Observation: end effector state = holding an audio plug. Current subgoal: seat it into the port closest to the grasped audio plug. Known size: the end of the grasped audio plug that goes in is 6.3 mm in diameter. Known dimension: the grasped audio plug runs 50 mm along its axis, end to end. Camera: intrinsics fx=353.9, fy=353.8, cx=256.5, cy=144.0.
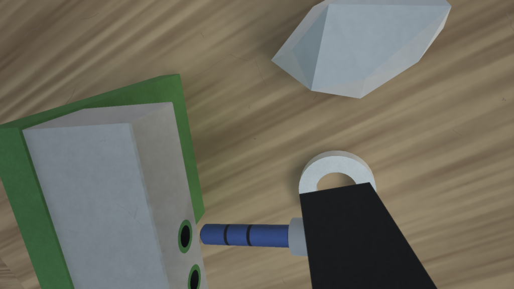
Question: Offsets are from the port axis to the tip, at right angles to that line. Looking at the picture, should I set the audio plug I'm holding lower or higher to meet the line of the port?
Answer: lower

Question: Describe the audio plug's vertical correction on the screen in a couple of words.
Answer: Move it down

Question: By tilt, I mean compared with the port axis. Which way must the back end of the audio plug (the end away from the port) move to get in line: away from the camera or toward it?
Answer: Away from the camera
